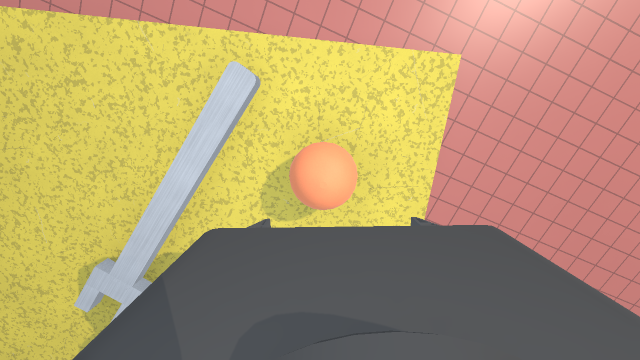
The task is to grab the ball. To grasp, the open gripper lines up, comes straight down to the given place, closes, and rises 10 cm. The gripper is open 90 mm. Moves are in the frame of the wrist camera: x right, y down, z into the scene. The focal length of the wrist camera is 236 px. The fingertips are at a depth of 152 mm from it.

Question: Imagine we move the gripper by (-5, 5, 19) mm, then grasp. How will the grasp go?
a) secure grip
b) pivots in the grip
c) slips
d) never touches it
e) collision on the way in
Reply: d

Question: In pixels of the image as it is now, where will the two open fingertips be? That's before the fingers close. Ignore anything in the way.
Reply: (269, 224) and (393, 223)
